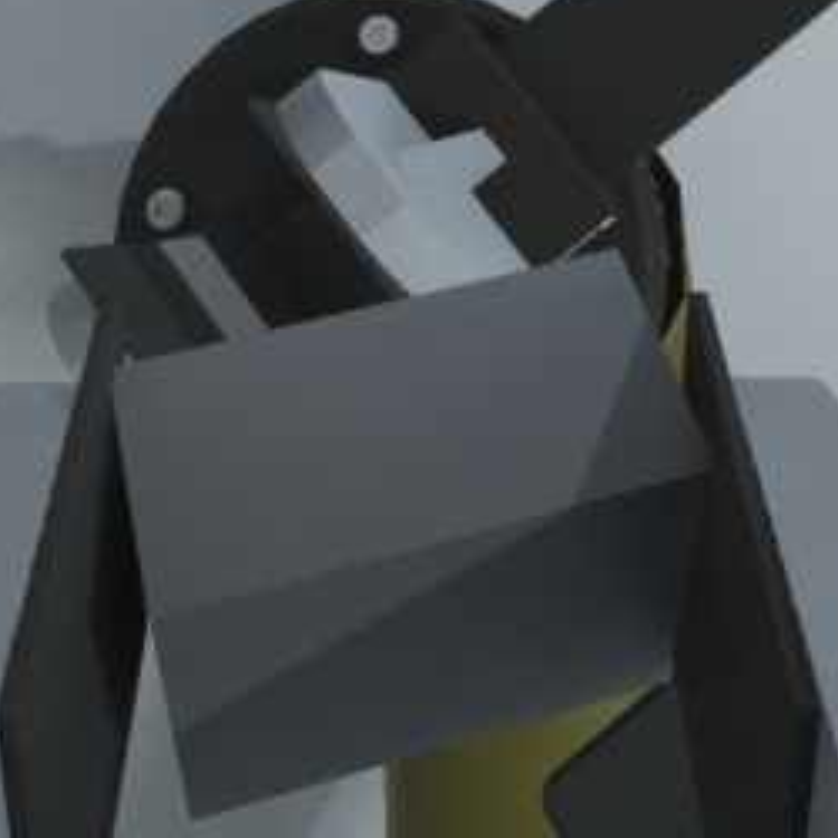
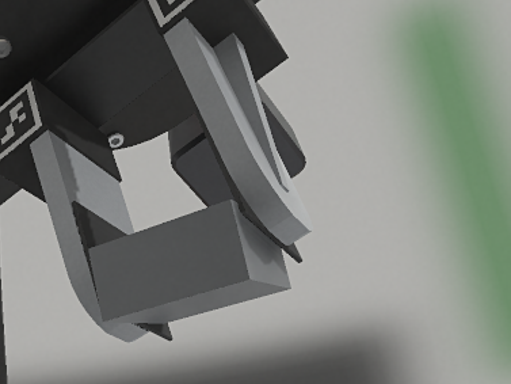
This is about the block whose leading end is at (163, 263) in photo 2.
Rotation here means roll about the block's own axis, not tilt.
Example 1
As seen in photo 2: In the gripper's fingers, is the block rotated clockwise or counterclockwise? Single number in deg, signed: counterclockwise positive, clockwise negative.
-15

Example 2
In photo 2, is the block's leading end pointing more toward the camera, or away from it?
Toward

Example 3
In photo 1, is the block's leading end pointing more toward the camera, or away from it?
Away
